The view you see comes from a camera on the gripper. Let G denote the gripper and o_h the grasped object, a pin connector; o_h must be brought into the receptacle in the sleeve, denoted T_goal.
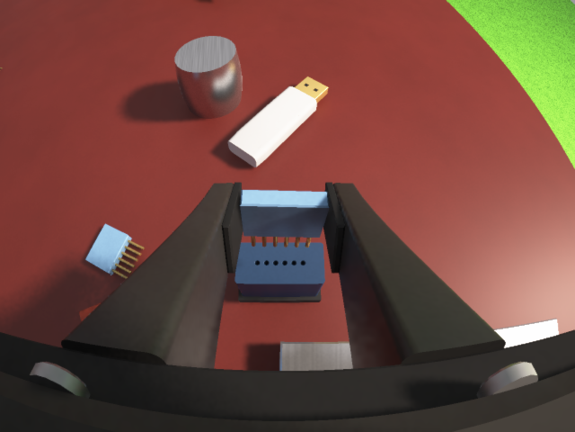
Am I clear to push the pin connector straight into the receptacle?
No. Swing the pin connector's back end 5 degrees to the near side, pivoting on its leading end. Then push it straight in.
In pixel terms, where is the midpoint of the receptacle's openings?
(280, 262)
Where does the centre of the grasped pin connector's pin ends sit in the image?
(280, 245)
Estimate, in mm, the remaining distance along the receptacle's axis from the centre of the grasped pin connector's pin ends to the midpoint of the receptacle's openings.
14.5 mm
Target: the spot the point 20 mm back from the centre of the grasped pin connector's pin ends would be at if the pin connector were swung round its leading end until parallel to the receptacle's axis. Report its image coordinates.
(281, 207)
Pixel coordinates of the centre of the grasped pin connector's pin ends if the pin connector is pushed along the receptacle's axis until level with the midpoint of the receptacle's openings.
(280, 262)
